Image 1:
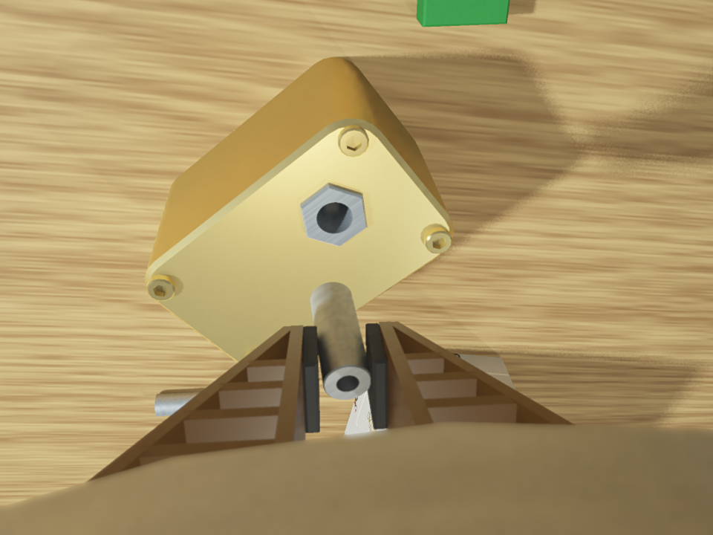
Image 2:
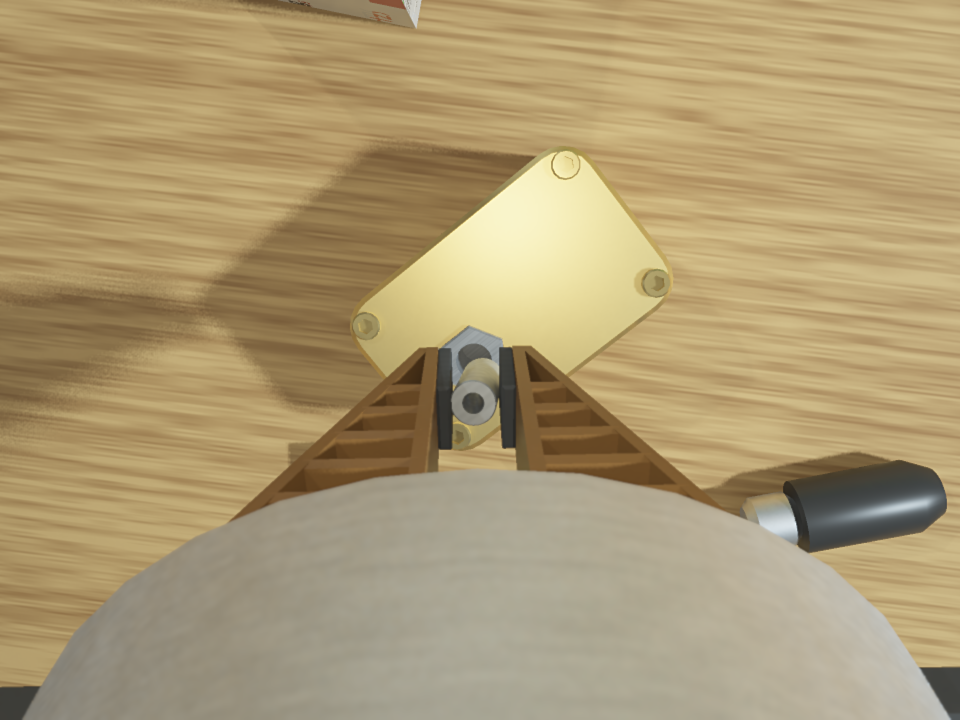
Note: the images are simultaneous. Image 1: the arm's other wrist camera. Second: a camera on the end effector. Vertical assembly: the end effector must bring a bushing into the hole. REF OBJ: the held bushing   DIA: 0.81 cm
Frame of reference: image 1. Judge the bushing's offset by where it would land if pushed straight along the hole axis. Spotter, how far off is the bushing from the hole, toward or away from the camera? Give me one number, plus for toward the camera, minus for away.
-1.2 mm
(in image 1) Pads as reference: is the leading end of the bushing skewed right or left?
left
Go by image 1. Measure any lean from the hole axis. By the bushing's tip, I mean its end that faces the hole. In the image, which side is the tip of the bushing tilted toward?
Left
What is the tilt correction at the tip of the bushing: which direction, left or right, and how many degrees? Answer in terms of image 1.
Right, 2°
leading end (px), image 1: (331, 298)
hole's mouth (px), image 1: (334, 218)
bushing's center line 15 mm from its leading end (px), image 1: (341, 352)
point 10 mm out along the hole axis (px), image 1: (338, 242)
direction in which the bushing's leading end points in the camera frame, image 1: [-0.15, -0.58, 0.80]
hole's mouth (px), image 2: (474, 361)
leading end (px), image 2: (482, 378)
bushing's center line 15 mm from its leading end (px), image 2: (476, 394)
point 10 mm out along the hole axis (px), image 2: (472, 369)
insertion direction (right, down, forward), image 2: [0.03, -0.17, 0.98]
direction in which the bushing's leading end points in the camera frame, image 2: [0.08, -0.17, 0.98]
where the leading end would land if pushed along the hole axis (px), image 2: (486, 354)
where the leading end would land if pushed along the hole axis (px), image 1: (322, 224)
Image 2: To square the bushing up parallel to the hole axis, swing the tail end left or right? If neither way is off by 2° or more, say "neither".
right
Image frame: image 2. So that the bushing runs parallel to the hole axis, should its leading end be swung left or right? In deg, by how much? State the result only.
3° left
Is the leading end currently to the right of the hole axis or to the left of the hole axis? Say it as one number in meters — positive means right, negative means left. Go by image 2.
+0.0029
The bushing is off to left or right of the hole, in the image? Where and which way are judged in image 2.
Right
